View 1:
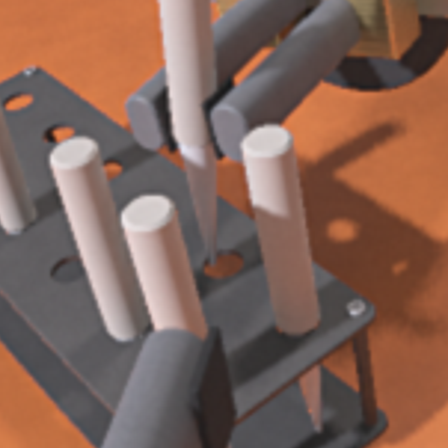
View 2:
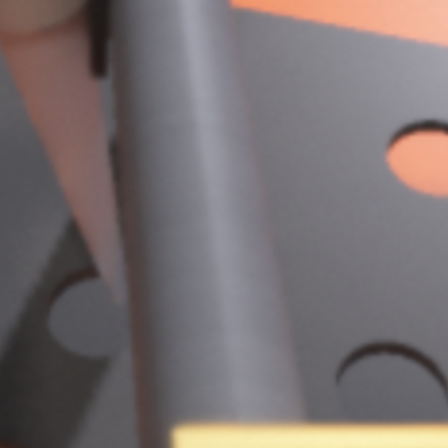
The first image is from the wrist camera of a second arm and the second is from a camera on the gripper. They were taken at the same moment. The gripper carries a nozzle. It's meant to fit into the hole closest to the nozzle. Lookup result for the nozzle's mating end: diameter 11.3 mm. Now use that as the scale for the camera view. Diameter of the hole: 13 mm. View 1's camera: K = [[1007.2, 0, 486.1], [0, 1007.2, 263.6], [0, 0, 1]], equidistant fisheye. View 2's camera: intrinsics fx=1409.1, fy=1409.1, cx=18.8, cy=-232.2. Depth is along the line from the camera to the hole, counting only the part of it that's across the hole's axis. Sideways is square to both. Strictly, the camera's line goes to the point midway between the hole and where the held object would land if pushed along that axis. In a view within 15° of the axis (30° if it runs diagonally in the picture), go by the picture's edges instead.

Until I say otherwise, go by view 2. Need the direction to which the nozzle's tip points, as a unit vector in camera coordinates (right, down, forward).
[0.22, 0.82, 0.53]
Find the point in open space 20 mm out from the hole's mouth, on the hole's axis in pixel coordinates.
(85, 205)
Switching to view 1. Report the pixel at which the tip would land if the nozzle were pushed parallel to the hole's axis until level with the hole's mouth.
(212, 264)
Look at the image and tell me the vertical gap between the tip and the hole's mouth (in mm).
0.3 mm
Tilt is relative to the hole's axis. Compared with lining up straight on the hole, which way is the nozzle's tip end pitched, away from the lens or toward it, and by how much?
Away from the lens, 4.9°
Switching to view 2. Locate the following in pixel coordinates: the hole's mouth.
(97, 310)
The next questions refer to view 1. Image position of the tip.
(212, 263)
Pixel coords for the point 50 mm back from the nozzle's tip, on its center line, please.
(198, 138)
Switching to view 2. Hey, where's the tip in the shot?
(119, 296)
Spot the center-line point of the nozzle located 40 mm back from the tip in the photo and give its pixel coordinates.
(56, 71)
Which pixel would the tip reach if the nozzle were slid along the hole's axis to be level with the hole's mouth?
(120, 297)
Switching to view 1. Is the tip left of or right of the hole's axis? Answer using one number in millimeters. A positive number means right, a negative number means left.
-3.2
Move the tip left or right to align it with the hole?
right
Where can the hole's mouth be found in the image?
(223, 263)
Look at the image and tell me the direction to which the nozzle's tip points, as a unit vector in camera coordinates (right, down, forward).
[-0.11, 0.69, 0.72]
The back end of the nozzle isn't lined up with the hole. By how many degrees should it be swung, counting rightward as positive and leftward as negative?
-4.5°
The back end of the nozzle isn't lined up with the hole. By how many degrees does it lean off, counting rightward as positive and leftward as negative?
+4.5°
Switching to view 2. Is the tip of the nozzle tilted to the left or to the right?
The tip is tilted to the right.
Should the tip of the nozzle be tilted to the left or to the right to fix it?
The tip should be tilted to the left.
